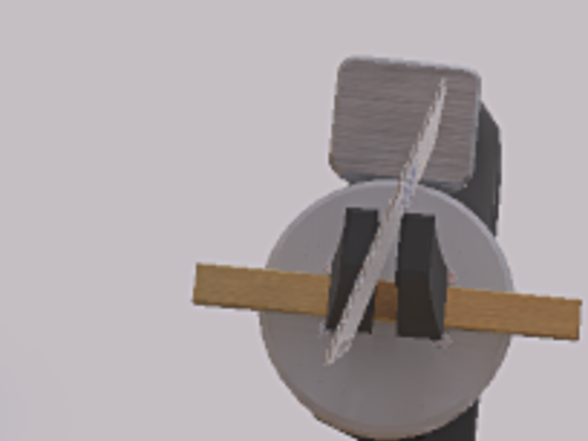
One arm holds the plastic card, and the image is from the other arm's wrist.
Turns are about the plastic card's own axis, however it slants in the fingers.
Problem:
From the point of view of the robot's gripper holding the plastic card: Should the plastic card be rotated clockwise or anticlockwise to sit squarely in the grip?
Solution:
Clockwise

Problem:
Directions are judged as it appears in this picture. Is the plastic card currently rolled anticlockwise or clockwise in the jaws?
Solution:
Clockwise

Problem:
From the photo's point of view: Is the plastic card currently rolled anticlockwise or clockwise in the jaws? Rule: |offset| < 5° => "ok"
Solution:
Clockwise
